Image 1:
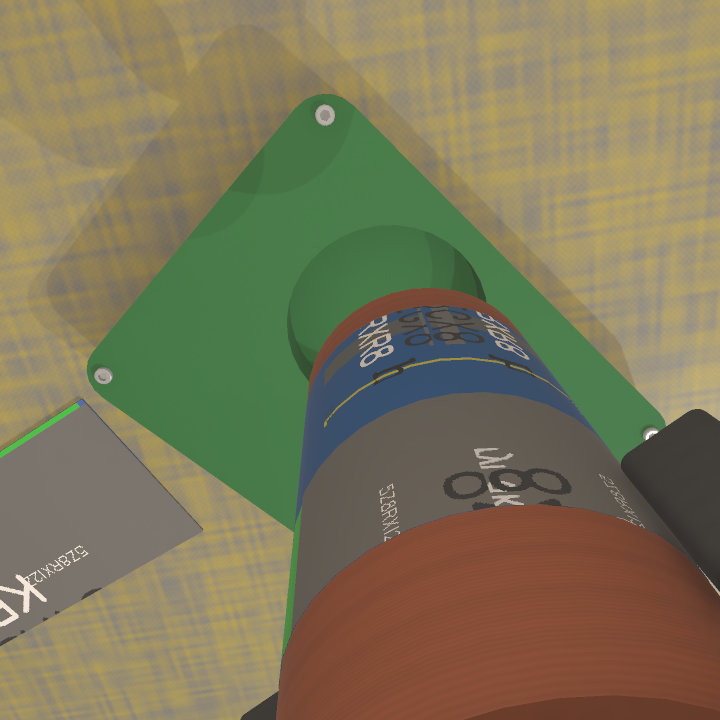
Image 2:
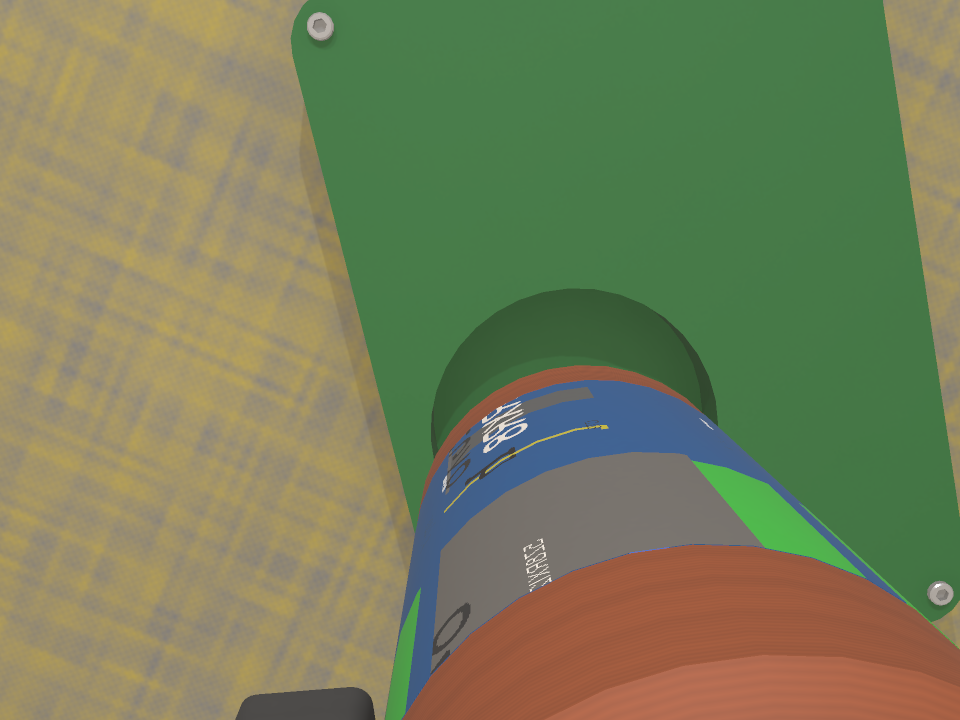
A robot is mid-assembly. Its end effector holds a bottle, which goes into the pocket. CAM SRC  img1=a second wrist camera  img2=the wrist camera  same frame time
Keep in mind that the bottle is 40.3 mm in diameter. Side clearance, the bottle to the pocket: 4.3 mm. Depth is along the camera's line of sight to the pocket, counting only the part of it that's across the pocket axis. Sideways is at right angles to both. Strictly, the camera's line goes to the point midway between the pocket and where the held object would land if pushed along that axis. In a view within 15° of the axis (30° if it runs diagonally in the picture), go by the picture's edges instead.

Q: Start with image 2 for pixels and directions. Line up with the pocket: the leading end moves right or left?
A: Right
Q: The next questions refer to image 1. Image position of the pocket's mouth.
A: [387, 326]
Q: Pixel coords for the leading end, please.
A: [421, 392]
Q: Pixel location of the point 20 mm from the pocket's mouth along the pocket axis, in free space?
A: [395, 358]
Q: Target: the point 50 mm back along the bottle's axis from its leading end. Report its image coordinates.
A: [479, 603]
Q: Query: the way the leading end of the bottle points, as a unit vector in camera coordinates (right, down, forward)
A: [-0.03, -0.40, 0.92]
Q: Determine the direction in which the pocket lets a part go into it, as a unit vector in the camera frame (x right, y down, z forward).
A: [-0.04, -0.39, 0.92]
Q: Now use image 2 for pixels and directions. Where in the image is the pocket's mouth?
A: [574, 431]
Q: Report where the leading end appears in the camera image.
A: [580, 520]
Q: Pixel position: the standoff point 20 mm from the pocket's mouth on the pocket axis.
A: [588, 465]
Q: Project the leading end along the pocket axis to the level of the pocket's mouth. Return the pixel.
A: [552, 435]
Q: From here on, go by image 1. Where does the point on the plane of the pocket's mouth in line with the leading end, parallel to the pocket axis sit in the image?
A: [399, 315]
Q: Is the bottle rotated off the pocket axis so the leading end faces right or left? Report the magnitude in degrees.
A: 0°
